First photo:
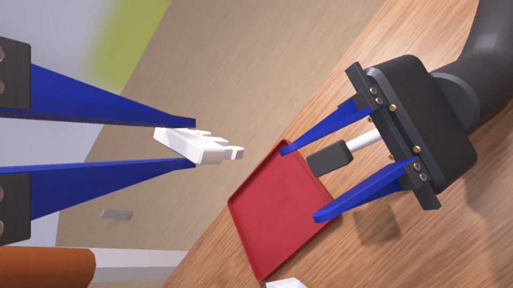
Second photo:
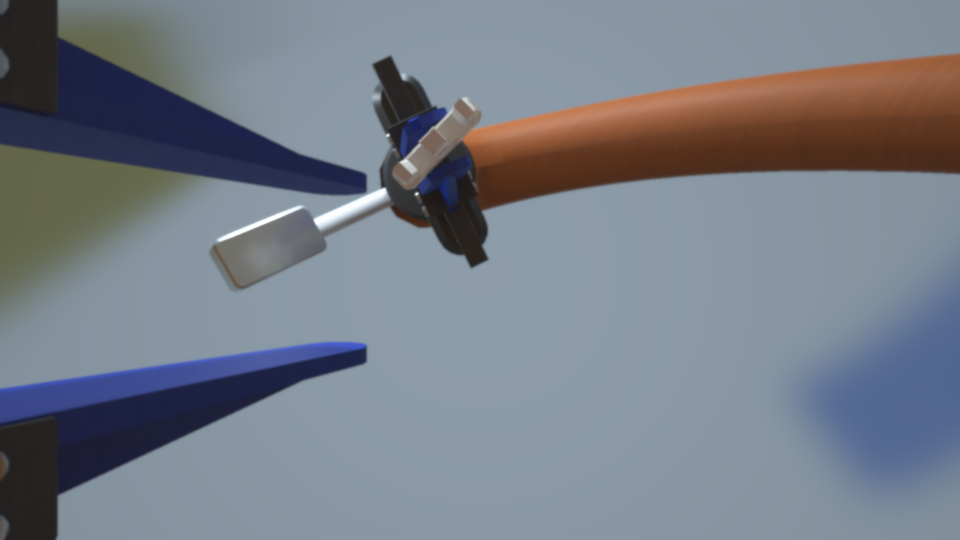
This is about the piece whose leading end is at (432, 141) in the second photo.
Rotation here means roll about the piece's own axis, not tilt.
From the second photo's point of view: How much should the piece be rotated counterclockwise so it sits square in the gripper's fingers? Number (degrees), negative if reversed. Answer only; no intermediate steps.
-19.3
